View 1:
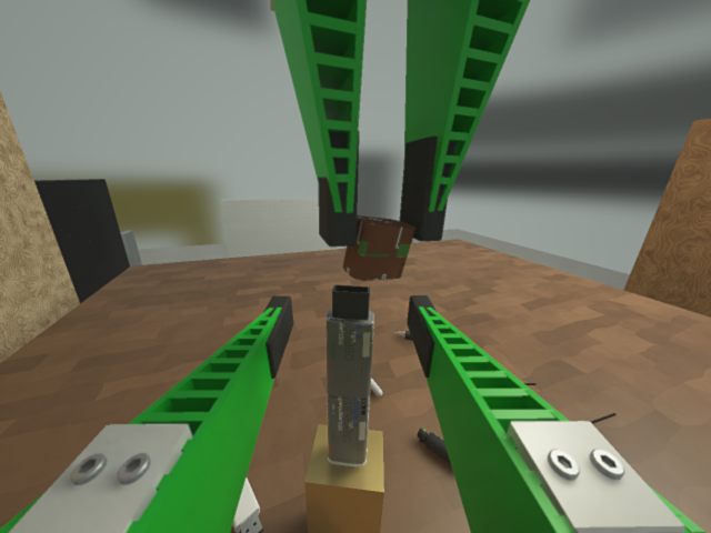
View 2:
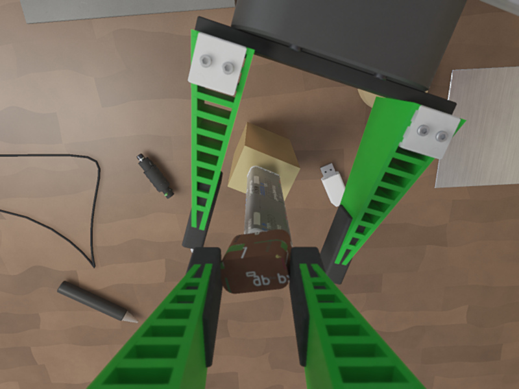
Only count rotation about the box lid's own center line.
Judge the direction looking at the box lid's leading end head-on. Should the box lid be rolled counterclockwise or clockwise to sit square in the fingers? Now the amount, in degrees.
counterclockwise, 12.9 degrees
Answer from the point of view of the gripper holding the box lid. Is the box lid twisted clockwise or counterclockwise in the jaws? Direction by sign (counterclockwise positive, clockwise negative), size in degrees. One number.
+12.9
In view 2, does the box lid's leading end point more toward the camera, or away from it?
away
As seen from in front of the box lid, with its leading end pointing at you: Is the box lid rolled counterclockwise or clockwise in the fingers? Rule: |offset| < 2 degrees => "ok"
clockwise
